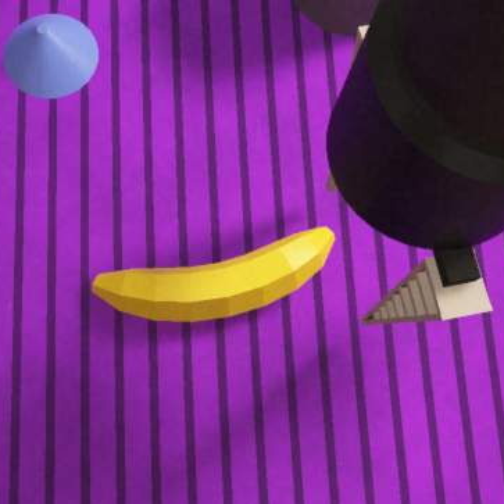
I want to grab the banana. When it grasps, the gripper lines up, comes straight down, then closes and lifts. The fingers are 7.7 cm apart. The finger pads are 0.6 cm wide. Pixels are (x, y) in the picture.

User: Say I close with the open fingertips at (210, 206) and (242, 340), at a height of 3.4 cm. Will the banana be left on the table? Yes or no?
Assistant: Yes
